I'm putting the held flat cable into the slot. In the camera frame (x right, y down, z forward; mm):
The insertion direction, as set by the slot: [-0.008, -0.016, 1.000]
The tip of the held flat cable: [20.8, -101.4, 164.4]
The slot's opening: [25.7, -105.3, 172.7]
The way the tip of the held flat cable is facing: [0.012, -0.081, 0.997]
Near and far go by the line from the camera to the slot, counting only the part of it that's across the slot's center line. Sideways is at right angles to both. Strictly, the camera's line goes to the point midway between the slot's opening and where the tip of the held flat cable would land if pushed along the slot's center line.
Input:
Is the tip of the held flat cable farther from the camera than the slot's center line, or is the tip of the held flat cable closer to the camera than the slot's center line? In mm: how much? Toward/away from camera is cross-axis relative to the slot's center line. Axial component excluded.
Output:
Closer, 5 mm
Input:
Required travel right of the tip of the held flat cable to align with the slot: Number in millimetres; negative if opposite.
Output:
4
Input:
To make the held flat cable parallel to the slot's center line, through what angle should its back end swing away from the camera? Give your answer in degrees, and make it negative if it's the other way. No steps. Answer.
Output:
4
